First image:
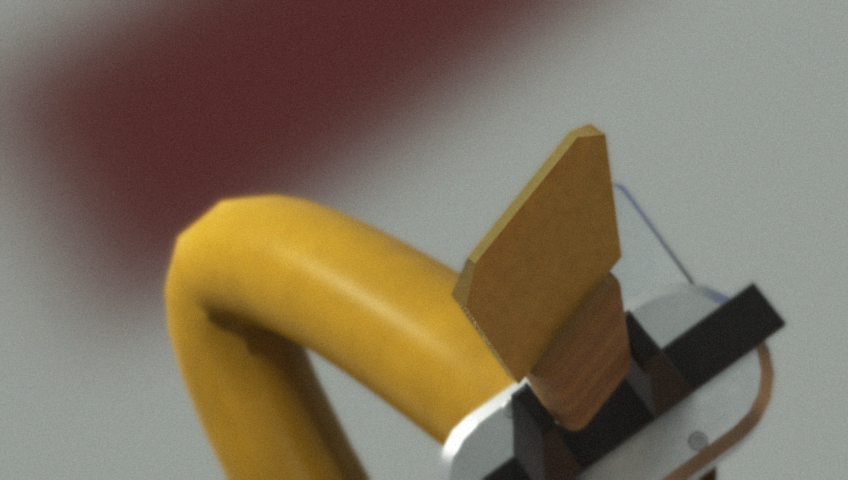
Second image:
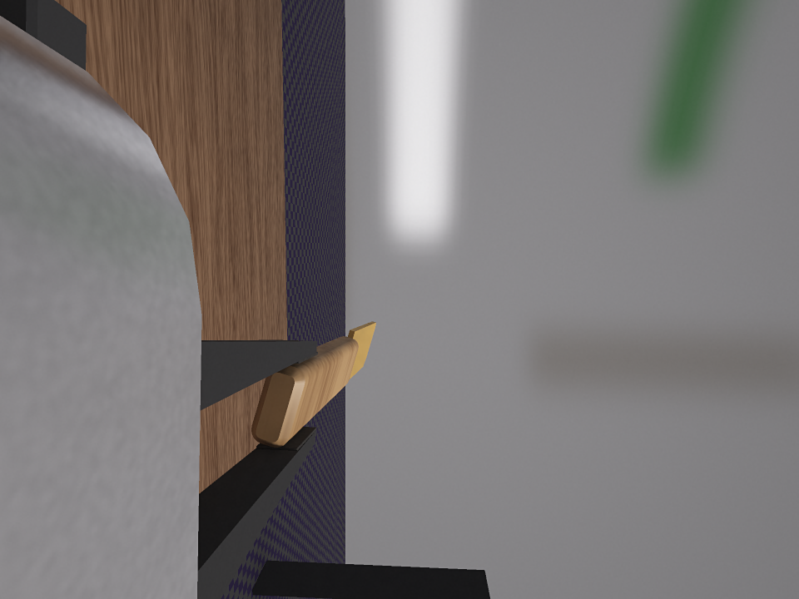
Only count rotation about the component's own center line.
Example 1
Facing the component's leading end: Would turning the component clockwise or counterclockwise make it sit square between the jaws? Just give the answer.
clockwise

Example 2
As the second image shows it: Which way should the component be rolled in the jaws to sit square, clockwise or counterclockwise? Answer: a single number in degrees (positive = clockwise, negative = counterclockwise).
-16

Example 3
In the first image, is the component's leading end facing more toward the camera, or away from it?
toward

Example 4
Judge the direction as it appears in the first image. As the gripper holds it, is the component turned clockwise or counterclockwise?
counterclockwise
